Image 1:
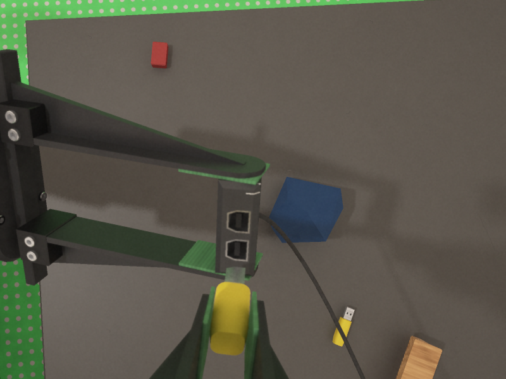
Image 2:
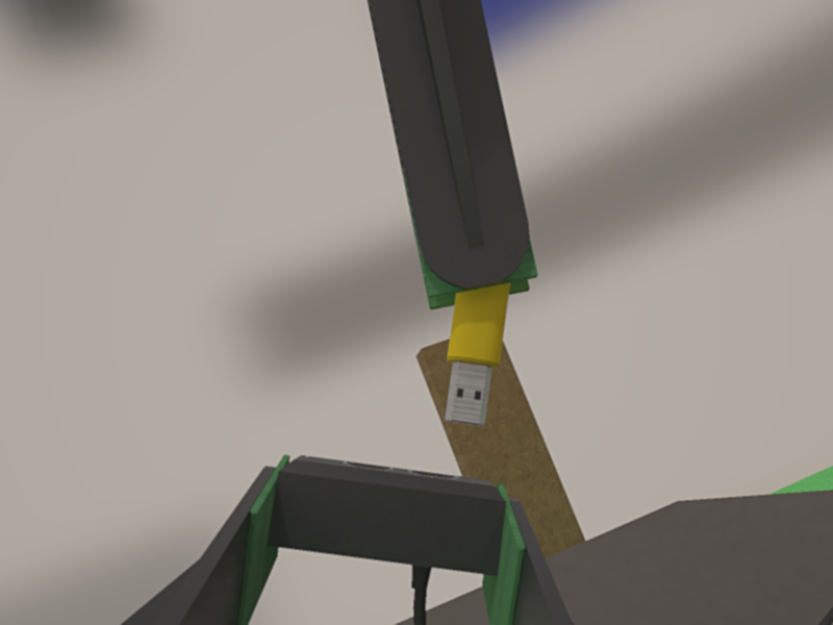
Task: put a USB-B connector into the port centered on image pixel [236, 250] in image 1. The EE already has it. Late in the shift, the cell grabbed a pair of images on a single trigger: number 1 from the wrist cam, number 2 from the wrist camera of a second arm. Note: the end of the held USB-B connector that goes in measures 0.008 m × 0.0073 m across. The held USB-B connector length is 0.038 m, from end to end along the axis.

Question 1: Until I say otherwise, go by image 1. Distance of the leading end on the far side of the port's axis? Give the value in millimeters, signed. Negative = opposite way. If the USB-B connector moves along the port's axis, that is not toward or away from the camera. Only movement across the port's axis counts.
+4.8
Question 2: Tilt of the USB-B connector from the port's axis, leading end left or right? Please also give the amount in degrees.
Left, 2°
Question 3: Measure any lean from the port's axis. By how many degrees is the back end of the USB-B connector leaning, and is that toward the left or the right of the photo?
2°, toward the right.
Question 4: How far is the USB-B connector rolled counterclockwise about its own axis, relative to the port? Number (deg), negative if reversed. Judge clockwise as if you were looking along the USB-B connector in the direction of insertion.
-4
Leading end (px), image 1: [235, 274]
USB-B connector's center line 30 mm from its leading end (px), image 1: [229, 326]
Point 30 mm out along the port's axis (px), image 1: [228, 293]
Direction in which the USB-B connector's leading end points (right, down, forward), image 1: [0.03, -0.41, 0.91]
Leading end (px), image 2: [464, 423]
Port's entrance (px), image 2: [433, 474]
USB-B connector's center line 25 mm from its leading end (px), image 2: [481, 302]
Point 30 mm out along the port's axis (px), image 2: [452, 326]
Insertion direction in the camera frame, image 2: [-0.13, 0.98, -0.12]
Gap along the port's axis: 10.8 mm
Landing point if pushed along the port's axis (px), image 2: [457, 477]
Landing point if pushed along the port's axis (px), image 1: [237, 260]
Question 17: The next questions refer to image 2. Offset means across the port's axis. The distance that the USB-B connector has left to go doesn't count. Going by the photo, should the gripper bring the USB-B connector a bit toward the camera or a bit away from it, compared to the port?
A bit toward the camera, 0.9 mm.
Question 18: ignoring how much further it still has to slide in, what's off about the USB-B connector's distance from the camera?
it's too far
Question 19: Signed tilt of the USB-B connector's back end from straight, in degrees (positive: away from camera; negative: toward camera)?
+2°
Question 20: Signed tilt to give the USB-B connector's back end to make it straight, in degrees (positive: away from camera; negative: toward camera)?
-2°
